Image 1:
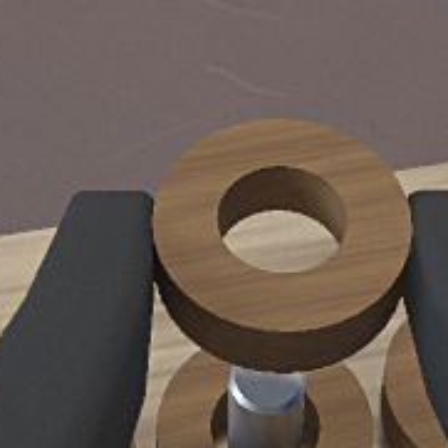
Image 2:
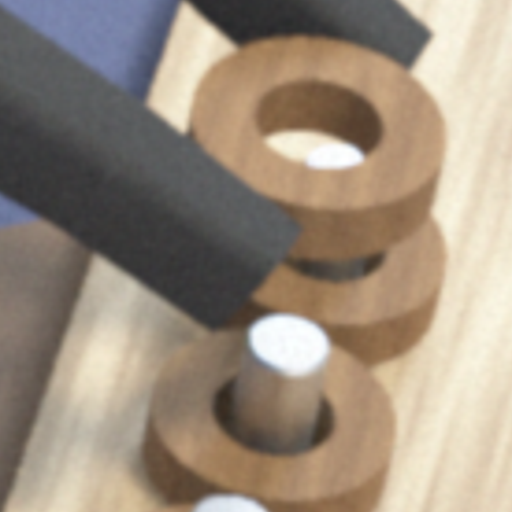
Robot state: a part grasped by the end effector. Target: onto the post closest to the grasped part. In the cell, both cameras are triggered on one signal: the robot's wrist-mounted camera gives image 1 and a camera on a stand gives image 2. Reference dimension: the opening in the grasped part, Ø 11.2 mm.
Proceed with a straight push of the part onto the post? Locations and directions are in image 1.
Yes. It's lined up and straight, so guide it straight on.
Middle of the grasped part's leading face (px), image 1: [279, 262]
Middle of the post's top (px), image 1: [267, 376]
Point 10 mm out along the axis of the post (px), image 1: [271, 316]
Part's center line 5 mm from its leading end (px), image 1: [281, 226]
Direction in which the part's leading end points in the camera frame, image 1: [-0.03, 0.79, 0.61]
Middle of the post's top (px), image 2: [288, 342]
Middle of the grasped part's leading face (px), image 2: [308, 175]
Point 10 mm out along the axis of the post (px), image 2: [305, 260]
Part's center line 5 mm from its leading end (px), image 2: [317, 132]
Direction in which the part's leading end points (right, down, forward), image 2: [-0.06, 0.71, 0.70]
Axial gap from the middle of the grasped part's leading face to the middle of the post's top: 19.9 mm
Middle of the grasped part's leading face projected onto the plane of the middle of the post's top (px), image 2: [274, 339]
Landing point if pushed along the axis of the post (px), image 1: [272, 387]
